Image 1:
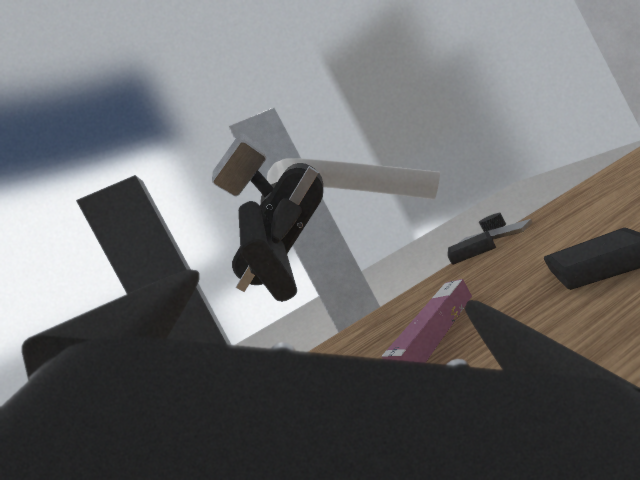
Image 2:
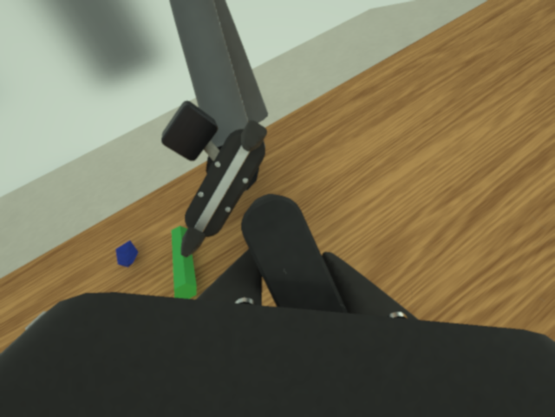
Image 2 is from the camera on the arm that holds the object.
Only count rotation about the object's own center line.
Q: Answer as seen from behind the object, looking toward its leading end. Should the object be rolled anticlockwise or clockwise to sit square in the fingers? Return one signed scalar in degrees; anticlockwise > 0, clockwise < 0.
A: -32
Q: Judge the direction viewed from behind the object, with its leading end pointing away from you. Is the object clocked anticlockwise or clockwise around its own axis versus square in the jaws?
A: Anticlockwise
